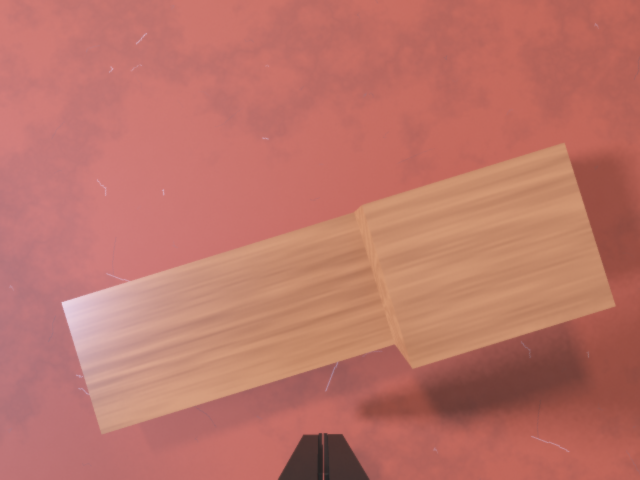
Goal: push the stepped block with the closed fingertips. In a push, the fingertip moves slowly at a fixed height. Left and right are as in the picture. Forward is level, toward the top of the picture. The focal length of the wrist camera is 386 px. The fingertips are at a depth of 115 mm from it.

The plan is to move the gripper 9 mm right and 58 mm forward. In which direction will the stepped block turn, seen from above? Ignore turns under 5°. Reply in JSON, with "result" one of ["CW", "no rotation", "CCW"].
{"result": "CW"}
